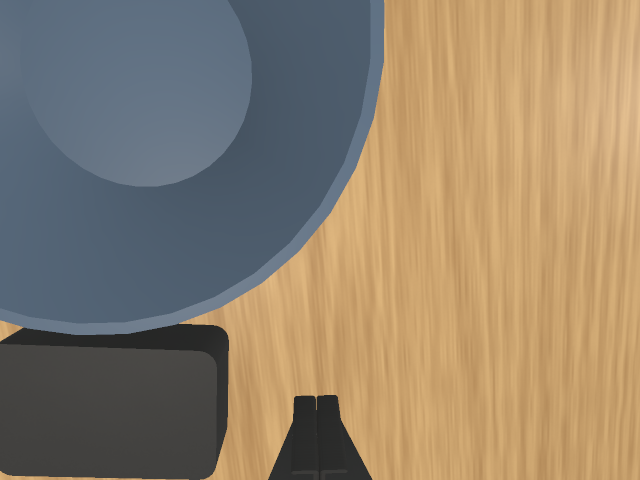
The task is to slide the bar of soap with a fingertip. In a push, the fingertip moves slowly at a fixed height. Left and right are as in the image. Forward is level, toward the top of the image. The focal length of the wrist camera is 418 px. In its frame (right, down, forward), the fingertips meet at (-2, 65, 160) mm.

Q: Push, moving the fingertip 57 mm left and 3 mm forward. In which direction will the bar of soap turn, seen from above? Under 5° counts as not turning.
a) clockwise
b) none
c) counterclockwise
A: b
